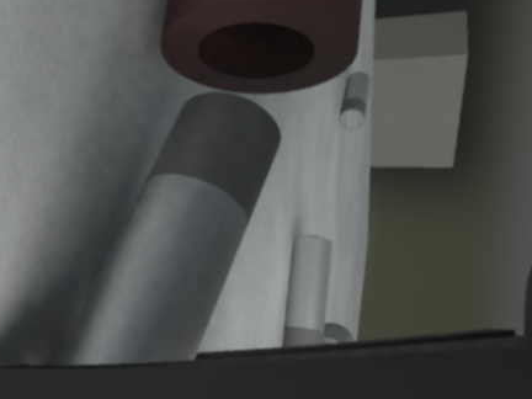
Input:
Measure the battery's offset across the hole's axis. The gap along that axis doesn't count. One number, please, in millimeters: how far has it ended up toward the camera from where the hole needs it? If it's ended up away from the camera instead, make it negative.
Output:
-1.0 mm

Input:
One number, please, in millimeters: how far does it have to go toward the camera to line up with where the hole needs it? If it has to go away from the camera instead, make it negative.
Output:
+1.0 mm

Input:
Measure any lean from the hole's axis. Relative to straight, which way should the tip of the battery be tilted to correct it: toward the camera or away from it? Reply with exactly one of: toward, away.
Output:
toward

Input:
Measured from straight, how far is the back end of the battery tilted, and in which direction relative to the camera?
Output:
17°, toward the camera

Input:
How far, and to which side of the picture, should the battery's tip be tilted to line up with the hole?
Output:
13° to the left

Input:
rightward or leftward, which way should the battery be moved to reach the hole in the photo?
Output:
rightward

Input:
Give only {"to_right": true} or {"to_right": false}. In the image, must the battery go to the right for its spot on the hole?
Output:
{"to_right": true}
